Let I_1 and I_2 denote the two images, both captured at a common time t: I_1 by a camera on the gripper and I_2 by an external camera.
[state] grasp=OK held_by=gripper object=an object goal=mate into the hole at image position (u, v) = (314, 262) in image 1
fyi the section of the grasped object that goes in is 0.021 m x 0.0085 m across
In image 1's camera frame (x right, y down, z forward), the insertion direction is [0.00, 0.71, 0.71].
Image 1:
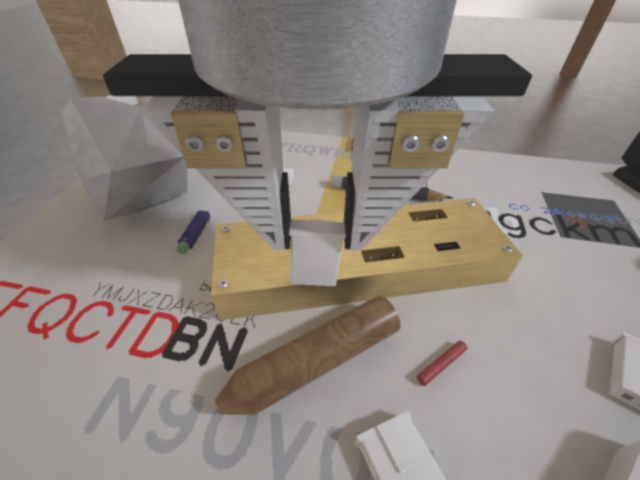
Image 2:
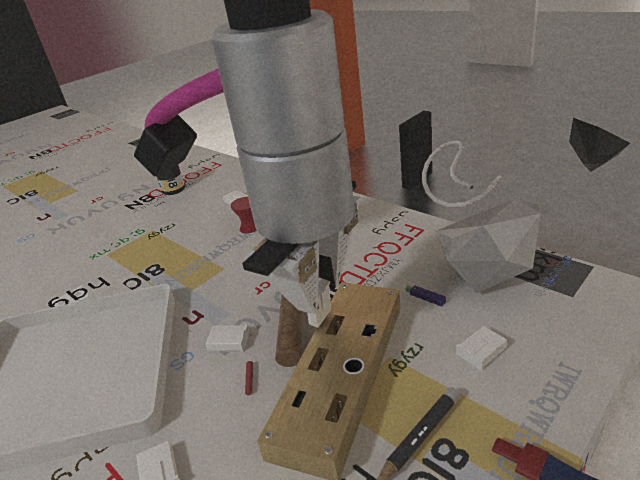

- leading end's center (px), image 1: [312, 279]
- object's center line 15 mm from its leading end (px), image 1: [315, 254]
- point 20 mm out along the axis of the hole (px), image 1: [314, 232]
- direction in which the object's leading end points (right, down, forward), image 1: [-0.08, 0.78, 0.62]
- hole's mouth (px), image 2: [335, 324]
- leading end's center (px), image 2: [320, 316]
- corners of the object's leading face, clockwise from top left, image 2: [322, 305], [331, 309], [318, 328], [308, 324]
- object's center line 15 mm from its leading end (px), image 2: [318, 303]
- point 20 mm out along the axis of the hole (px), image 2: [332, 304]
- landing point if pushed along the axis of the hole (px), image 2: [320, 319]
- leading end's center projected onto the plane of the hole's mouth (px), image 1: [312, 283]
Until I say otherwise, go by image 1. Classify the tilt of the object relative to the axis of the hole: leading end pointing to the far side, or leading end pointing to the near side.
near side
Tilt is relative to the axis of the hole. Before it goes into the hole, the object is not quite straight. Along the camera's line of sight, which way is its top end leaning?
Away from the camera
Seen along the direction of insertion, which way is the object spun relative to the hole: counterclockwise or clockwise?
It's spun clockwise.
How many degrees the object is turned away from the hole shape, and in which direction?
9° clockwise
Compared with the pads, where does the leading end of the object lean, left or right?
left
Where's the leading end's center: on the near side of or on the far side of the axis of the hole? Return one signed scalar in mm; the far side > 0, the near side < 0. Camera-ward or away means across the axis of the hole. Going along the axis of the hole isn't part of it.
-13
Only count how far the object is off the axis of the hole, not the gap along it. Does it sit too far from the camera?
No.
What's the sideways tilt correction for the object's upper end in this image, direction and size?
Left, 4°
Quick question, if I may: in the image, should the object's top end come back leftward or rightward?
It should come back 4° leftward.
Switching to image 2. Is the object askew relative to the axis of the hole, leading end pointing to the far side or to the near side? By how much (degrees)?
7 deg to the far side
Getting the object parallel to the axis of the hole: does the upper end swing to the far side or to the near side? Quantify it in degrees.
7 deg to the far side
